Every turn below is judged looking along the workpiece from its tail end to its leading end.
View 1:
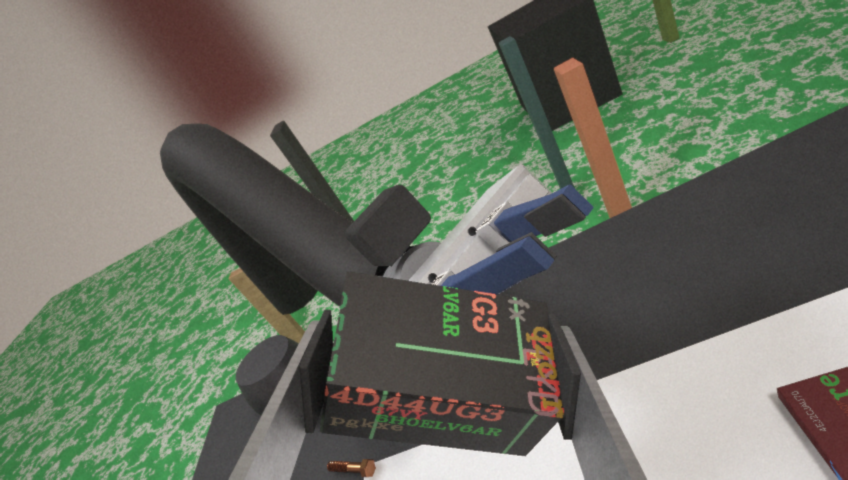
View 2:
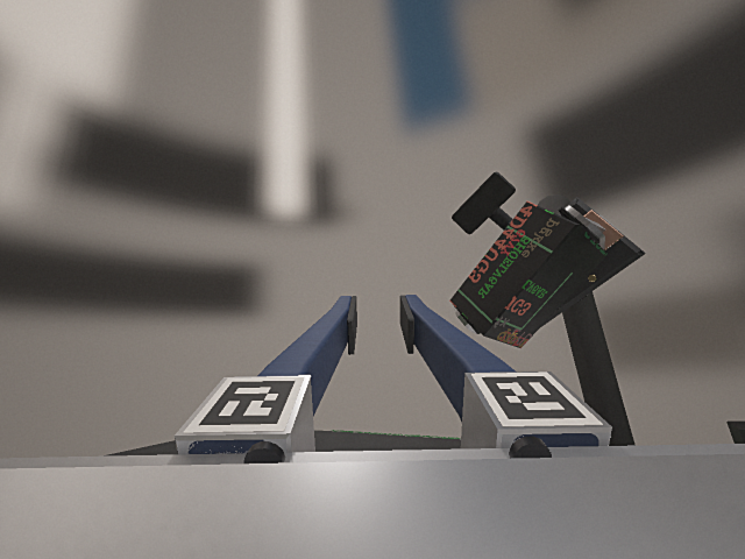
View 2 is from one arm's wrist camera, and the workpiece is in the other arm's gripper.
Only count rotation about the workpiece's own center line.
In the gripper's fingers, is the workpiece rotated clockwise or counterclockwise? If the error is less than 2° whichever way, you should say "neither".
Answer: clockwise

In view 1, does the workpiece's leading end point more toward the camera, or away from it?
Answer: away
